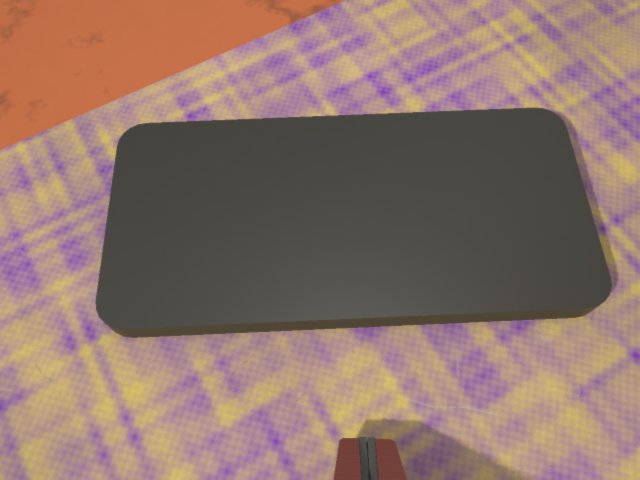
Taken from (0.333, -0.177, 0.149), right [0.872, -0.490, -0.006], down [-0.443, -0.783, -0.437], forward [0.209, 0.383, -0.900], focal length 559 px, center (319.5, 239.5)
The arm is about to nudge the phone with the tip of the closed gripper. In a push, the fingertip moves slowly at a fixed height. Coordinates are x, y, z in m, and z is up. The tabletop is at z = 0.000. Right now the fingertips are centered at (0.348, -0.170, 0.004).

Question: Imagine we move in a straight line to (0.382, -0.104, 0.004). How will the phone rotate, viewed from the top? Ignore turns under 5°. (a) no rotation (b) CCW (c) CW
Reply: a

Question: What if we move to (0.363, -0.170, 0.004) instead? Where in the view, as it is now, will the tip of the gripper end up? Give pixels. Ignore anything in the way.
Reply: (415, 418)
